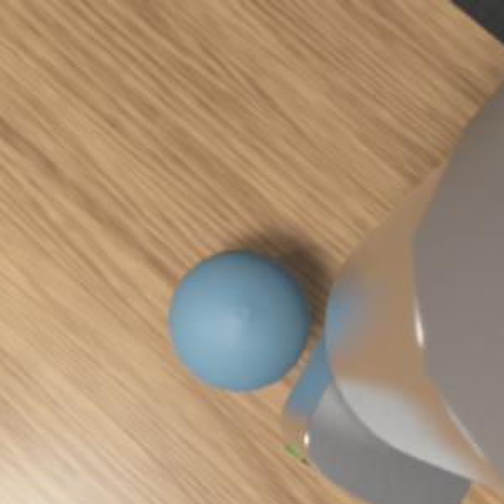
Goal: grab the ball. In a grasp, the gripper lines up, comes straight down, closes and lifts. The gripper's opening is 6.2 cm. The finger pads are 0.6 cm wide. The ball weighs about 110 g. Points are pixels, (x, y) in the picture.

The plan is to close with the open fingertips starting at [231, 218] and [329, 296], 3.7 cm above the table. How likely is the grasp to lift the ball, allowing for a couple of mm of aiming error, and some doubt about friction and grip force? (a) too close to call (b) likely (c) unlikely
c
